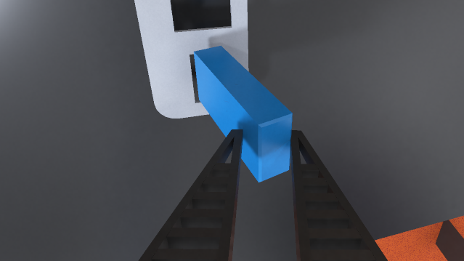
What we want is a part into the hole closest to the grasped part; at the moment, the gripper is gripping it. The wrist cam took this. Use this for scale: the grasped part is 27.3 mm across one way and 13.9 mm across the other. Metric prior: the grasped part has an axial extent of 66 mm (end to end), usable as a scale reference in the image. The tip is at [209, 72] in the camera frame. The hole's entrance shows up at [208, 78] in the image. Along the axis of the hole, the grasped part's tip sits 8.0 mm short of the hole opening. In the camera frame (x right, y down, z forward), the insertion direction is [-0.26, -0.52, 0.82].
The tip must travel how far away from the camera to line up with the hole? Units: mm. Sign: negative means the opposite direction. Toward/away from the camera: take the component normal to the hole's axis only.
7.8
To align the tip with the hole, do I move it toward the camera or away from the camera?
Away
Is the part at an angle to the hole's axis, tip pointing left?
Yes
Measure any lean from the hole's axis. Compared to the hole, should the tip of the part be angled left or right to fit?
Right.
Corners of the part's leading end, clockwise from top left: [194, 52], [218, 46], [221, 90], [199, 97]
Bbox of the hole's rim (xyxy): [189, 51, 224, 103]
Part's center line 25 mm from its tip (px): [229, 96]
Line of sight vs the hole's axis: 31°
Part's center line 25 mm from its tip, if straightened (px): [215, 99]
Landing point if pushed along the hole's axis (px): [207, 65]
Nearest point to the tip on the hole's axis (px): [209, 85]
